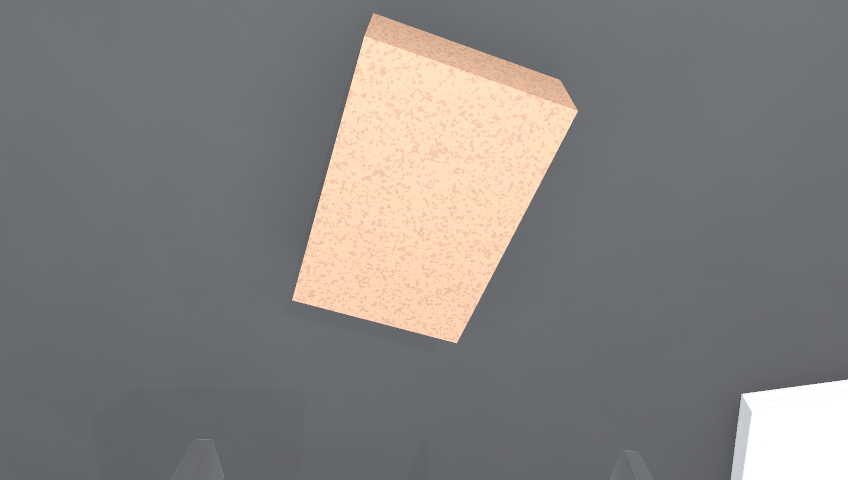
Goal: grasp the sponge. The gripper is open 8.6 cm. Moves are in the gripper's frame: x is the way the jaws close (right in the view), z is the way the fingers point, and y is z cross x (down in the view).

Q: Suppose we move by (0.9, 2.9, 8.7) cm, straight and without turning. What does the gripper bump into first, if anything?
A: Nothing

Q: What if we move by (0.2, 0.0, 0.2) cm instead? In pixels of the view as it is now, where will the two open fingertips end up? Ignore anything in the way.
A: (230, 452) and (620, 462)

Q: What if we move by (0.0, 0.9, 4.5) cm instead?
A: (272, 342) and (566, 350)

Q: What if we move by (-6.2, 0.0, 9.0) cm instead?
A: (122, 226) and (368, 233)

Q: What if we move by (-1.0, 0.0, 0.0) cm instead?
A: (174, 456) and (569, 467)

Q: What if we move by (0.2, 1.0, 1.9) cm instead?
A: (257, 416) and (594, 426)

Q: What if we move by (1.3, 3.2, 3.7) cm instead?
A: (319, 415) and (602, 423)
